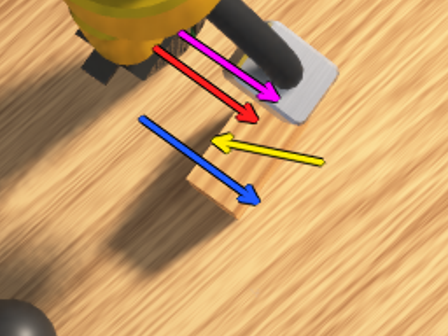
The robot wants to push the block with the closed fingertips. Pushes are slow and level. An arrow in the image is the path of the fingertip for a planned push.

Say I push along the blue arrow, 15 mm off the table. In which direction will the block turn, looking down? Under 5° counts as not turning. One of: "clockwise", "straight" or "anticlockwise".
anticlockwise
